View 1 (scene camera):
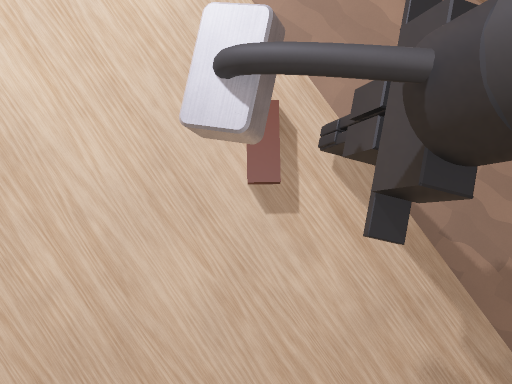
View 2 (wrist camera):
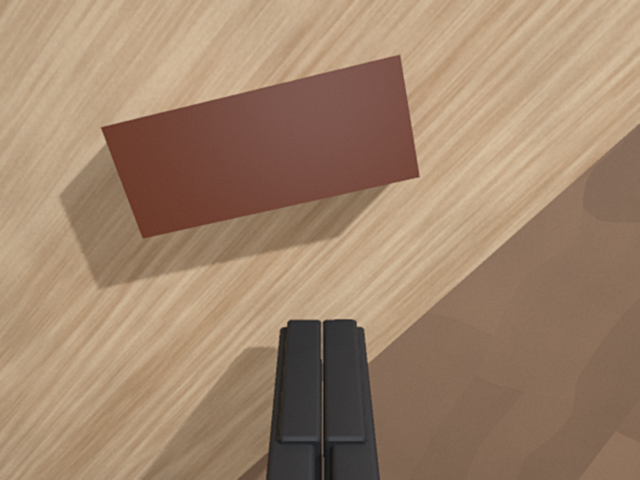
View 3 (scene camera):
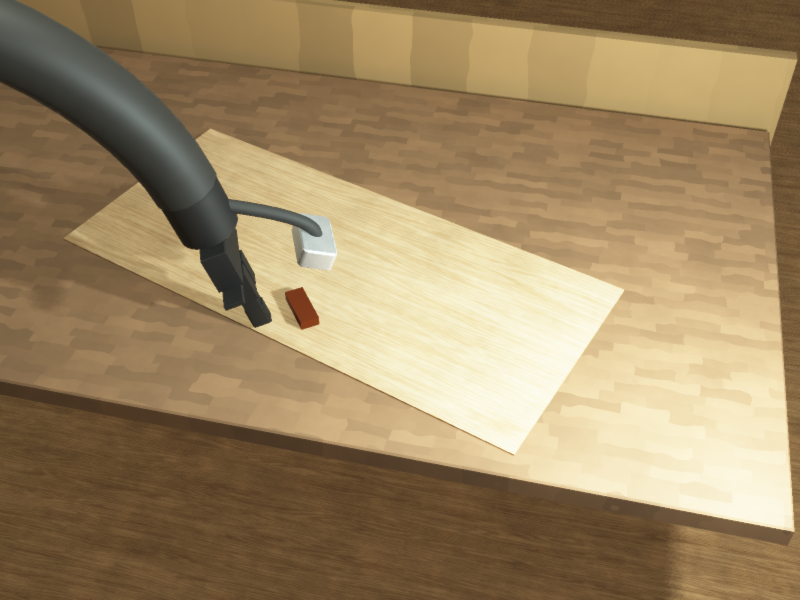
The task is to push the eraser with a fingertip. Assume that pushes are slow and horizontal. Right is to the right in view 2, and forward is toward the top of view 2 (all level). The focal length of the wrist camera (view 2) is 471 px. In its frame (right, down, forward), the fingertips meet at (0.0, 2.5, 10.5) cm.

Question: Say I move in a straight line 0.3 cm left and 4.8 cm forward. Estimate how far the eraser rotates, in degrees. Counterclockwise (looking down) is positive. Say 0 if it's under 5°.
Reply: 27

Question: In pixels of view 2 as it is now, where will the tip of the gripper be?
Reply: (305, 133)

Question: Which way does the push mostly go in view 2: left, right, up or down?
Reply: up

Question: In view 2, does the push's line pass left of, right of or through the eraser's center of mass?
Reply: Right of it

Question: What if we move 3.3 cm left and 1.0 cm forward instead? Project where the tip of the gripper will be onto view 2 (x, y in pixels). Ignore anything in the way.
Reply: (170, 313)

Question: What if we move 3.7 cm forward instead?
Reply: (322, 190)
